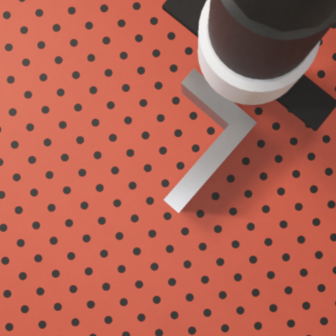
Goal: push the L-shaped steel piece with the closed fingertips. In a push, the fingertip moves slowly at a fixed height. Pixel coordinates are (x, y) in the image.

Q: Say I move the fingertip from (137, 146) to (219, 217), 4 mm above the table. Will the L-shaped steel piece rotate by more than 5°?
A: Yes
